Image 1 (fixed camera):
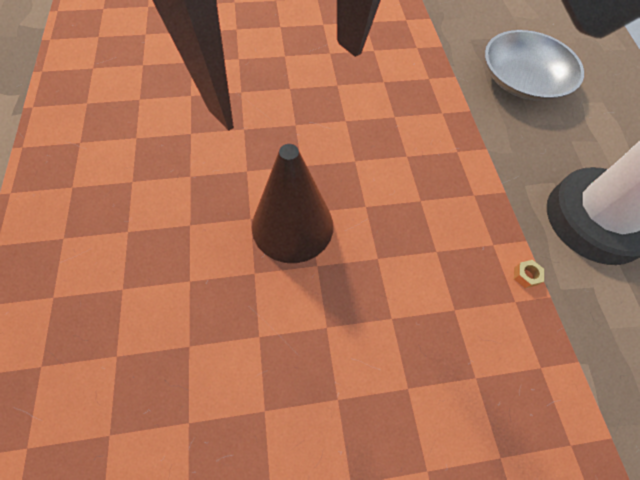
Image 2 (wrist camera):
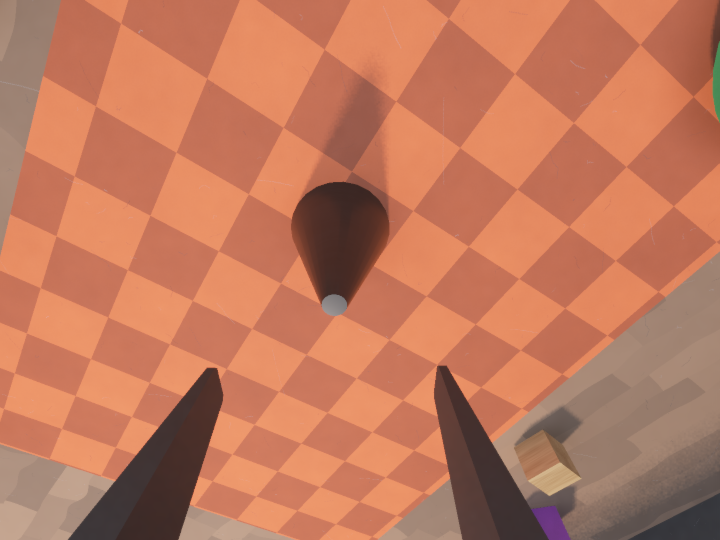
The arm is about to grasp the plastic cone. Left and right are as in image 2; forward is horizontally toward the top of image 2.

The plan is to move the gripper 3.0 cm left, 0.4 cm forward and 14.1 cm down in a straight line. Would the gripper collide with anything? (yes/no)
yes
